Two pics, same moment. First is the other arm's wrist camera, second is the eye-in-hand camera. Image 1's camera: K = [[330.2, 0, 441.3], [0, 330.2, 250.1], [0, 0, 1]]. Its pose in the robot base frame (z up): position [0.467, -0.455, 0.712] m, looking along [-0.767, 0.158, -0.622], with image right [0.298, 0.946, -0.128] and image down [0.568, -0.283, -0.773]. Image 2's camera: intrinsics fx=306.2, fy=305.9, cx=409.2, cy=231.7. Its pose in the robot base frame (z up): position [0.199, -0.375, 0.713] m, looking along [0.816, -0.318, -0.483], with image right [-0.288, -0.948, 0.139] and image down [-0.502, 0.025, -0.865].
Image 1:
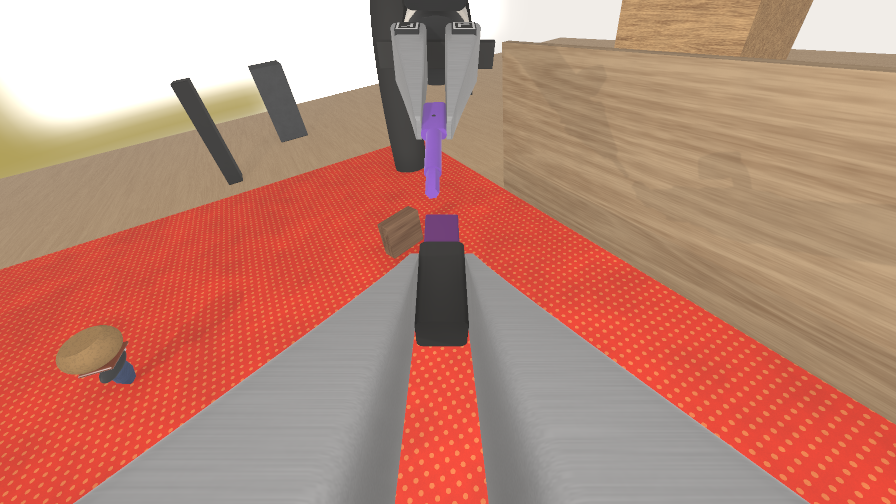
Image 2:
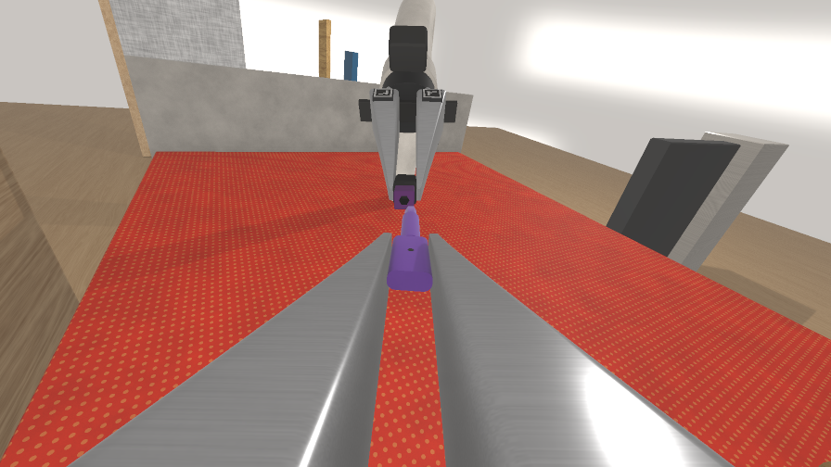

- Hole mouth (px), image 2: (404, 200)
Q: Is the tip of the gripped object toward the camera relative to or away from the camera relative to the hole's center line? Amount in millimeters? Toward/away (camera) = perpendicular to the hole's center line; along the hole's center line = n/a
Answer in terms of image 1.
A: Away, 0.4 mm
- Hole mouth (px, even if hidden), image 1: (441, 225)
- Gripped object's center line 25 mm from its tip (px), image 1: (433, 160)
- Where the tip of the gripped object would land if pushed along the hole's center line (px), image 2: (410, 201)
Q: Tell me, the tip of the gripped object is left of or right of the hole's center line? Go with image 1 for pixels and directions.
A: Left
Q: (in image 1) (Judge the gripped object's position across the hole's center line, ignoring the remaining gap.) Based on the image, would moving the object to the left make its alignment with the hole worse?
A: Yes
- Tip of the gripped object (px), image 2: (410, 210)
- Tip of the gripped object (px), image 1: (432, 193)
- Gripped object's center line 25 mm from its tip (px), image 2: (410, 224)
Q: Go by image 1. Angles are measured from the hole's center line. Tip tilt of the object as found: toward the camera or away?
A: As found, the tip is tilted 1.7° away from the camera.
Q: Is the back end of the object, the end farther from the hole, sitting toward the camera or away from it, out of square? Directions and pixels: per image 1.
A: Toward the camera
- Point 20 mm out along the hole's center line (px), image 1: (441, 193)
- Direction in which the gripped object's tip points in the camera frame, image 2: [0.01, -0.33, 0.94]
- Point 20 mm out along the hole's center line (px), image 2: (403, 209)
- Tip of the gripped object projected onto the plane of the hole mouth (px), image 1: (431, 225)
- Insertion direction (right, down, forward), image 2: [0.01, -0.36, 0.93]
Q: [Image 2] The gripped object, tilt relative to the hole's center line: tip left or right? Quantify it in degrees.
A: 0.0°
